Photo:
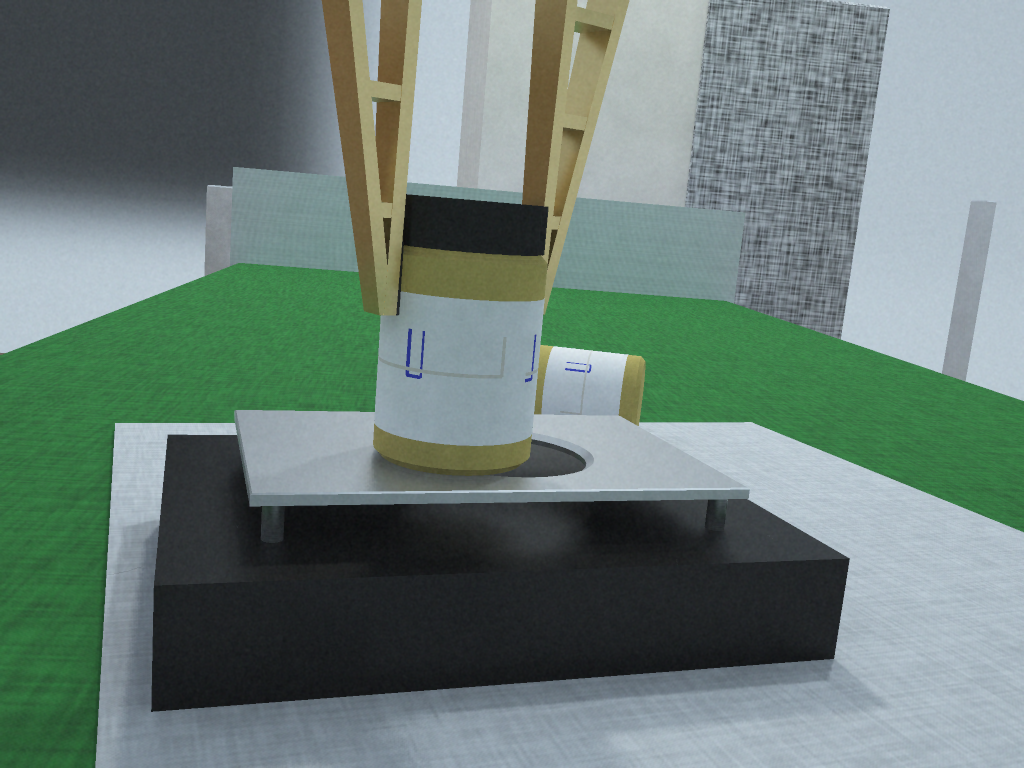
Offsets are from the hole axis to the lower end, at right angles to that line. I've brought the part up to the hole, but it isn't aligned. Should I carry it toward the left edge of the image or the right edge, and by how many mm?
The right edge, 12.7 mm
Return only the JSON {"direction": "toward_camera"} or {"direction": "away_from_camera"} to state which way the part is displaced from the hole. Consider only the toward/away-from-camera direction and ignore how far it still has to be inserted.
{"direction": "toward_camera"}
